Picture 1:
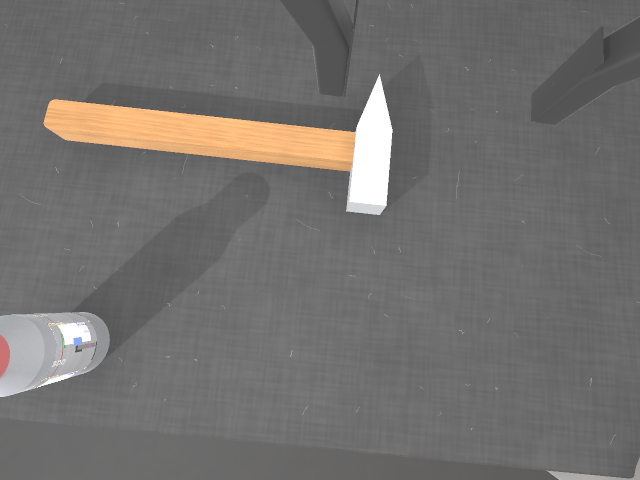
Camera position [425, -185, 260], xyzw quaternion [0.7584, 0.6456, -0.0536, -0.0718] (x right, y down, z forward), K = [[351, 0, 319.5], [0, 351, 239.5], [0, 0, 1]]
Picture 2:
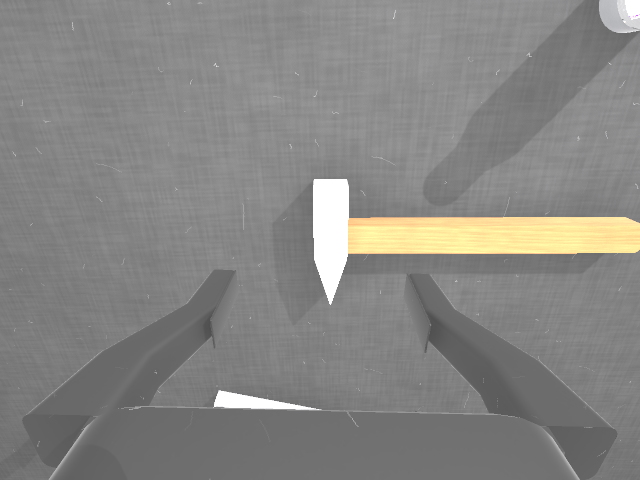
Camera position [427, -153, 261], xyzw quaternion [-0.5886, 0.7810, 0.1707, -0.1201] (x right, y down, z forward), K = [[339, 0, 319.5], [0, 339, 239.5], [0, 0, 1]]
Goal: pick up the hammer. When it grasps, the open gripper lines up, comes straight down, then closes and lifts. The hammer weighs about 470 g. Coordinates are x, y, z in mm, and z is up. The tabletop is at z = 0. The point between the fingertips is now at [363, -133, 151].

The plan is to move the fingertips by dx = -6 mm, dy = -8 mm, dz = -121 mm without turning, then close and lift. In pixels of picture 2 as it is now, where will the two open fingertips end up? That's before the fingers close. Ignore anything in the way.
[291, 197] and [380, 198]

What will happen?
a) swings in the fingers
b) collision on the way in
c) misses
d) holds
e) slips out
c

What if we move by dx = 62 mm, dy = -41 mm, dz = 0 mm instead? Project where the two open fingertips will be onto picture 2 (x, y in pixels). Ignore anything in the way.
[289, 71] and [507, 75]

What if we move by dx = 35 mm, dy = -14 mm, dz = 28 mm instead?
[211, 213] and [457, 218]
